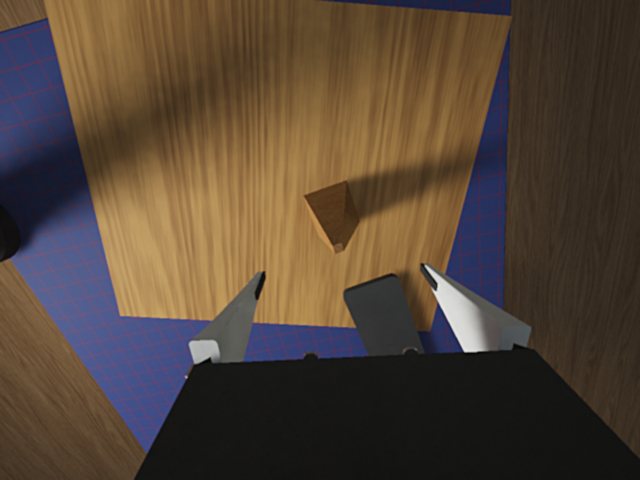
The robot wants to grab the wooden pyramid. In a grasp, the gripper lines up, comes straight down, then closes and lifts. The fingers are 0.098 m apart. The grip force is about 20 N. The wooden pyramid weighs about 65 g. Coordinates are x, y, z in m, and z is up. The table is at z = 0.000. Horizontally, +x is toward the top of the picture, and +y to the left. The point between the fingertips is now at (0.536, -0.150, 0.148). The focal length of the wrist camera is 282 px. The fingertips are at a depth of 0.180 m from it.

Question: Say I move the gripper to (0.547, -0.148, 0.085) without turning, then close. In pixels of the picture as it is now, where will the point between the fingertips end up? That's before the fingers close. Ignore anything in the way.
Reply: (335, 222)

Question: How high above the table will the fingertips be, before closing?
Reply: 0.085 m

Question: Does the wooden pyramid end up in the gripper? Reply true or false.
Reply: false
